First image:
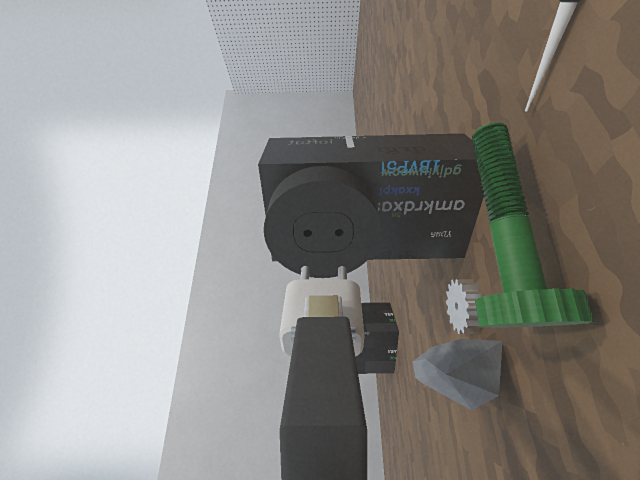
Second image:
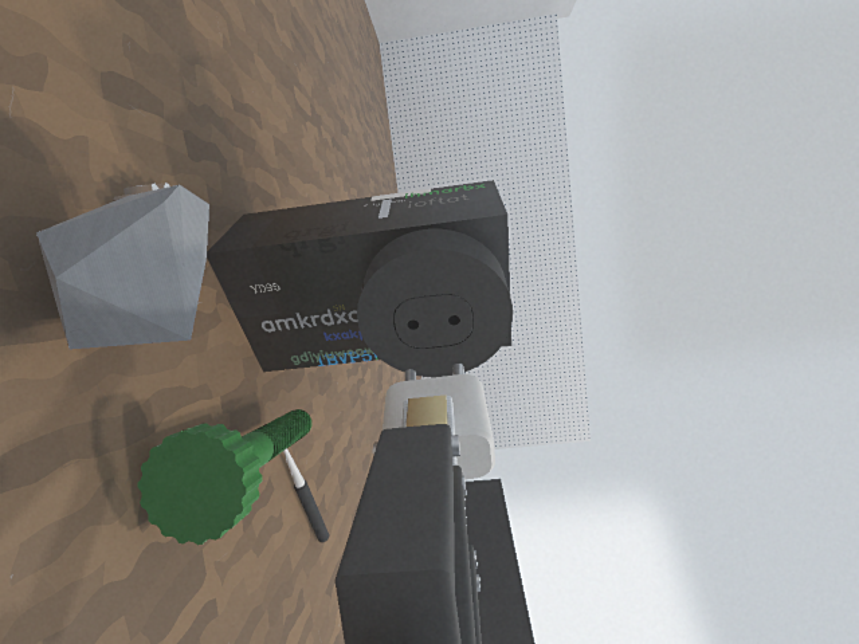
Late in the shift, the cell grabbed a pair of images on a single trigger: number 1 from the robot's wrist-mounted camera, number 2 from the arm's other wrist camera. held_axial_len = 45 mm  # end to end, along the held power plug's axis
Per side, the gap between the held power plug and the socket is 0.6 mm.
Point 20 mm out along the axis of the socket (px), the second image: x=433, y=350
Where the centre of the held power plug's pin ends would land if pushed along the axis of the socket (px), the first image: x=323, y=233
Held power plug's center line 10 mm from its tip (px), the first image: x=323, y=282
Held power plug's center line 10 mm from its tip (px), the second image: x=434, y=386
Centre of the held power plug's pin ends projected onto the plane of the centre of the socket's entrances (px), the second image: x=433, y=322
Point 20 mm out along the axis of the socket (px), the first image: x=323, y=253
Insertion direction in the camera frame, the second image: [0.00, -0.58, 0.81]
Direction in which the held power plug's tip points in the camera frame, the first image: [0.03, -0.63, 0.77]
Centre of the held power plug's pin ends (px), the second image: x=434, y=369
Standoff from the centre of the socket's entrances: 32.4 mm
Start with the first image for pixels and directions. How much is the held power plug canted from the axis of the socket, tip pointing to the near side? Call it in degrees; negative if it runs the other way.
+3.7
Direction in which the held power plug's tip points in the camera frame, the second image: [-0.02, -0.52, 0.85]
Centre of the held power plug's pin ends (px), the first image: x=324, y=268
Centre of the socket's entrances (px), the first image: x=323, y=233
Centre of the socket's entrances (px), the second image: x=433, y=322
